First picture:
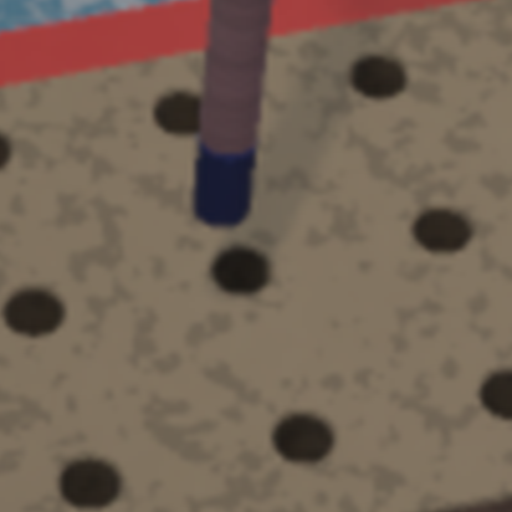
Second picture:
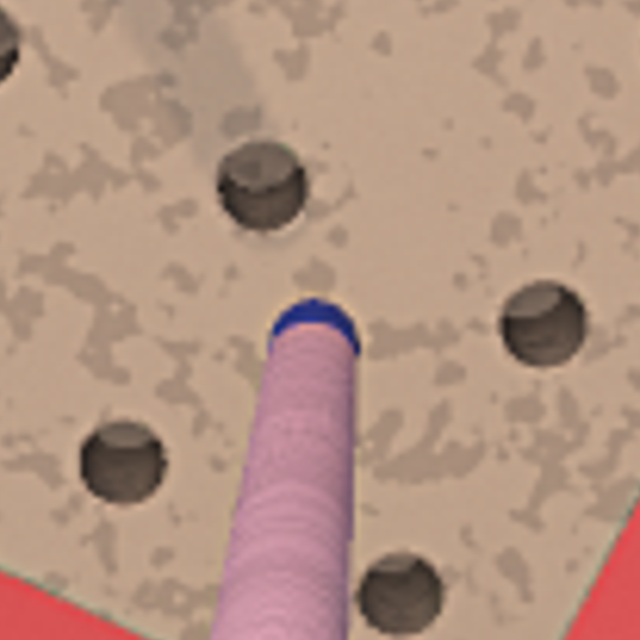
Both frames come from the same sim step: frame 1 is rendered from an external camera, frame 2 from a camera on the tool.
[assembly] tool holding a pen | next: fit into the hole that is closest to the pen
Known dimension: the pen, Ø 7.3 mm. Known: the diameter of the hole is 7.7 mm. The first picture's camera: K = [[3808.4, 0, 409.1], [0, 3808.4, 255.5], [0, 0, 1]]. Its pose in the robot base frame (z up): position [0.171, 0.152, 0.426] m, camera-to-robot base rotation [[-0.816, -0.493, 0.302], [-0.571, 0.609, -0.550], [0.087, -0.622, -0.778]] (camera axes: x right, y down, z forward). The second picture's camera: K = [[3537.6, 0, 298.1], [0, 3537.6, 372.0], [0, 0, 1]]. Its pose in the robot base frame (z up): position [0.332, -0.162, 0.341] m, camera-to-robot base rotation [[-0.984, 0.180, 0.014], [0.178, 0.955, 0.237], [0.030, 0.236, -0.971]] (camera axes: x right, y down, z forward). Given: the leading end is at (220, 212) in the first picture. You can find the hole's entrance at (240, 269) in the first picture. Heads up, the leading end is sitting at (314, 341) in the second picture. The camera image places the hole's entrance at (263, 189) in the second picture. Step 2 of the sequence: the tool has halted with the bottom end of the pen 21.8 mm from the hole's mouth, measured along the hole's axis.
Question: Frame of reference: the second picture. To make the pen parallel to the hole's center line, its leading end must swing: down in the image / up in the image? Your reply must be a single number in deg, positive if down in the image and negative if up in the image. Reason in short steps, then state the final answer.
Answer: Leading end at (314, 341)
50 mm back along its center line: (301, 454)
If it were straight, that would be at (339, 510)
The difference has a component of 56.3 px up in the image
At about 14.36 px/mm, that's 56.3 / 14.36 = 3.9 mm
Its rear end leans asin(3.9 / 50) = 4° that way, so its leading end points down in the image
Answer: -4
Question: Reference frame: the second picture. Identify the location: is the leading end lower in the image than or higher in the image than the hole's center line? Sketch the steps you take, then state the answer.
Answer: Leading end at (314, 341), hole at (263, 189)
Gap along the axis ≈ 21.8 mm
Pushed straight in, it lands at (306, 284)
Its miss has a component of 95.9 px down in the image
Scale that way ≈ 11.31 px/mm
Offset = 95.9 / 11.31 = 8.5 mm
Answer: lower
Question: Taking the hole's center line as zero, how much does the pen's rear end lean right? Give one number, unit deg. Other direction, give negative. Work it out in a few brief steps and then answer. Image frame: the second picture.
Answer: Leading end at (314, 341)
50 mm back along its center line: (301, 454)
If it were straight, that would be at (339, 510)
The difference has a component of 38.4 px left
At about 14.88 px/mm, that's 38.4 / 14.88 = 2.6 mm
Its rear end leans asin(2.6 / 50) = 3° that way, so its leading end points right
Answer: -3
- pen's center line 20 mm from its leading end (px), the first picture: (232, 96)
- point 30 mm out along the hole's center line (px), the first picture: (253, 118)
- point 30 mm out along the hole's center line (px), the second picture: (271, 260)
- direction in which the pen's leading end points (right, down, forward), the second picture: [0.02, -0.16, 0.99]
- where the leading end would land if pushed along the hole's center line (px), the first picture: (212, 320)
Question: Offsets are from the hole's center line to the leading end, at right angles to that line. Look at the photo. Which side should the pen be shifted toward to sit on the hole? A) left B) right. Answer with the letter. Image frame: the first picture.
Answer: B
